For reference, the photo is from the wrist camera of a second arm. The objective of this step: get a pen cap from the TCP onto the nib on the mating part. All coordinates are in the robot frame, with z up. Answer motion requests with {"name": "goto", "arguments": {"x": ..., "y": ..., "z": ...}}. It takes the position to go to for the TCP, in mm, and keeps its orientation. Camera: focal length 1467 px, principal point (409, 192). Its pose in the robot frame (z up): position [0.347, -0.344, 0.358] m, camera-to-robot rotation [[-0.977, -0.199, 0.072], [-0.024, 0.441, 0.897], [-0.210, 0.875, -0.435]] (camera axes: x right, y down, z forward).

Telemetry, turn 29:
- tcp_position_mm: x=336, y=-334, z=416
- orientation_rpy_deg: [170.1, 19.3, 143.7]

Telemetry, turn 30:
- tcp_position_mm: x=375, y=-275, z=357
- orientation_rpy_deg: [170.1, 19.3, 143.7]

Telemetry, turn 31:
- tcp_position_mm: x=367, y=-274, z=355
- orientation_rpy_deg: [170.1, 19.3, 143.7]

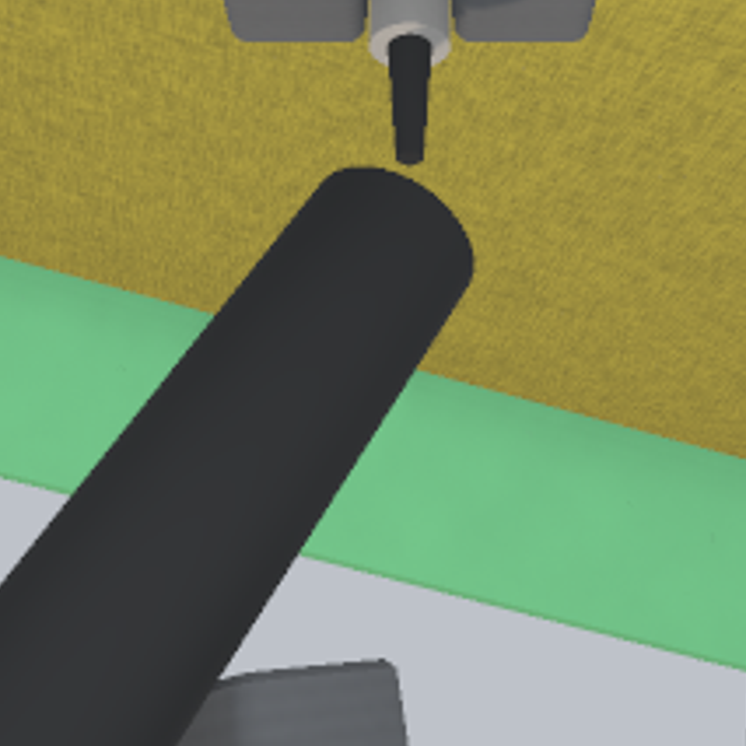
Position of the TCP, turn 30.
x=375, y=-275, z=357
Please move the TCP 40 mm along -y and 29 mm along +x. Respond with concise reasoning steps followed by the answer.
Now at x=367, y=-274, z=355
Move by x=29, y=-40, z=0
x: 367 + 29 = 396
y: -274 - 40 = -314
z: 355 + 0 = 355
Answer: {"name": "goto", "arguments": {"x": 396, "y": -314, "z": 355}}
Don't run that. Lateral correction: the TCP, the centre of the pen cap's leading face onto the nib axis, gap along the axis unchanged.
{"name": "goto", "arguments": {"x": 366, "y": -270, "z": 355}}
